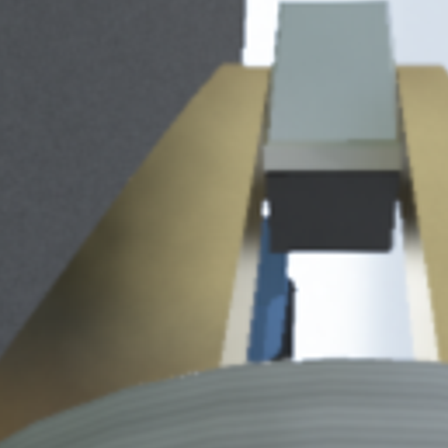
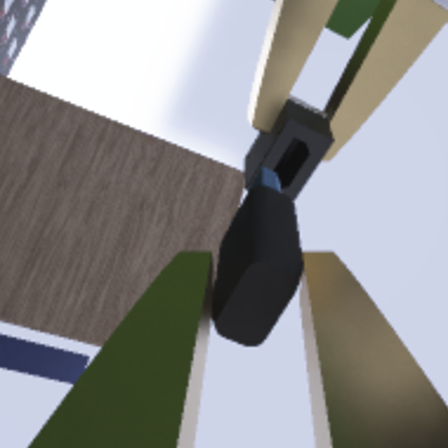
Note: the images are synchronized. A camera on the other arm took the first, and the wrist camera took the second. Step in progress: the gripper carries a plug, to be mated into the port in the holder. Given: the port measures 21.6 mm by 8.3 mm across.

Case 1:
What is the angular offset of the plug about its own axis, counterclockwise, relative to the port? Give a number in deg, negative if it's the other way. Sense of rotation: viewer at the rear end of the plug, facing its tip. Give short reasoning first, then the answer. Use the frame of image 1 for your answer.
Across its tip, its midline runs from (247, 255) to (289, 257)
Matched to the port, that would run from (247, 255) to (289, 257)
So it's rolled about 0°
Final answer: 0
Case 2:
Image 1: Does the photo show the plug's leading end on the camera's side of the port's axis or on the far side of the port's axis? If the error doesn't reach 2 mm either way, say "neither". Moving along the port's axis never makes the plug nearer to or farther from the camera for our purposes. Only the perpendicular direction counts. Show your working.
Image 1: tip at (268, 256), port at (332, 172)
Image 2: tip at (257, 200), port at (289, 166)
Let g be the gap along the axis, d the offset away from image 1's camera, and s the offset to the right in image 1
s ≈ -11.8 mm
In image 1 it looks 15.5 mm out along the axis: 0.64 g - 0.77 d - 0.05 s = 15.5
In image 2 it looks 8.8 mm out along the axis: 0.5 g + 0.66 d + 0.56 s = 8.8
Solving: g = 26.9 mm, d = 3.0 mm
Final answer: far side
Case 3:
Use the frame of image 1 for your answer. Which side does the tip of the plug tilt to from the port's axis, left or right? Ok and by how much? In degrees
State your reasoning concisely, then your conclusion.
Tip at (268, 256)
30 mm back along its center line: (258, 358)
If it were straight, that would be at (274, 340)
The difference has a component of 16.3 px left
At about 4.83 px/mm, that's 16.3 / 4.83 = 3.4 mm
Its rear end leans asin(3.4 / 30) = 7° that way, so its tip points right
Final answer: 7 degrees right
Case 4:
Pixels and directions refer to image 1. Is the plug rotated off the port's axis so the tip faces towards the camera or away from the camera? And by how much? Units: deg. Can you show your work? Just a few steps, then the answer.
Tip at (268, 256)
30 mm back along its center line: (258, 358)
If it were straight, that would be at (274, 340)
The difference has a component of 17.5 px towards the camera
At about 4.6 px/mm, that's 17.5 / 4.6 = 3.8 mm
Its rear end leans asin(3.8 / 30) = 7° that way, so its tip points away from the camera
Final answer: 7 degrees away
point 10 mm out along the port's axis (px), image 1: (332, 209)
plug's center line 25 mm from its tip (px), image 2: (257, 238)
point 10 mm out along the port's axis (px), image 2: (291, 180)
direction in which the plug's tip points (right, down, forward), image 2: [-0.08, -0.38, 0.92]
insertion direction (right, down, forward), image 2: [-0.10, -0.53, 0.84]
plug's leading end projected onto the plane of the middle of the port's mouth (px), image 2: (255, 157)
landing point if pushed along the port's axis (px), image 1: (262, 162)
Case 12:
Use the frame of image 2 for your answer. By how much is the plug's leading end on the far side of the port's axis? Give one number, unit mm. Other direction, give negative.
-4.7
